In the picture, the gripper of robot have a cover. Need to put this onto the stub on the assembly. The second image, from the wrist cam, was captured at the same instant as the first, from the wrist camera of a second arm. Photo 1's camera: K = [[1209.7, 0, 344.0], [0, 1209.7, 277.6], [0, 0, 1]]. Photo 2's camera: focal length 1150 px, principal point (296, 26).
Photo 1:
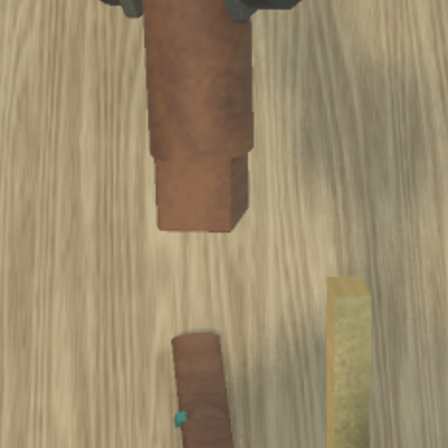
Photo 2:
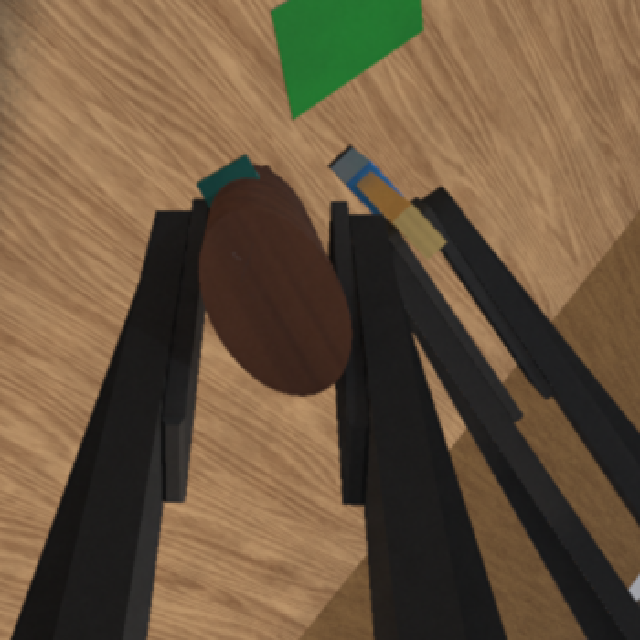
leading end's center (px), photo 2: (262, 217)
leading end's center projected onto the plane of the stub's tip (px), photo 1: (206, 248)
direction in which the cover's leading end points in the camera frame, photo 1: [0.00, 0.96, 0.29]
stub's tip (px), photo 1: (348, 286)
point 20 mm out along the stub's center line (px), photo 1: (348, 118)
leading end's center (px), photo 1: (205, 219)
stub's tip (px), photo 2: (419, 231)
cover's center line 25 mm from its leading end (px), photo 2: (266, 241)
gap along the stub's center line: 3.9 mm
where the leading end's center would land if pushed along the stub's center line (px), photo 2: (262, 213)
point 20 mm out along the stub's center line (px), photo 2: (441, 252)
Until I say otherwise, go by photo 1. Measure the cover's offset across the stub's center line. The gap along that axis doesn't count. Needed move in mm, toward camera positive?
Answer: 17.9 mm
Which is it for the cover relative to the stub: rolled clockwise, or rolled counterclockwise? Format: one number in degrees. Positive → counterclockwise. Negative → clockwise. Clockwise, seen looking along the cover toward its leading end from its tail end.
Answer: -13
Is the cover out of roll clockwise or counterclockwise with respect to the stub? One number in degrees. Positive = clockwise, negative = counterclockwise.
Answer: 13
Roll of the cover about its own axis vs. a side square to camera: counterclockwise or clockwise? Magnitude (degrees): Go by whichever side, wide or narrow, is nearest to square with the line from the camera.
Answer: 12 degrees clockwise
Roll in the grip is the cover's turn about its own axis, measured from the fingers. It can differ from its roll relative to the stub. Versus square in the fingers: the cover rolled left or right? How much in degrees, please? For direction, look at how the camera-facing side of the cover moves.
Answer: 31 degrees right
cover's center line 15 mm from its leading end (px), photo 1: (201, 104)
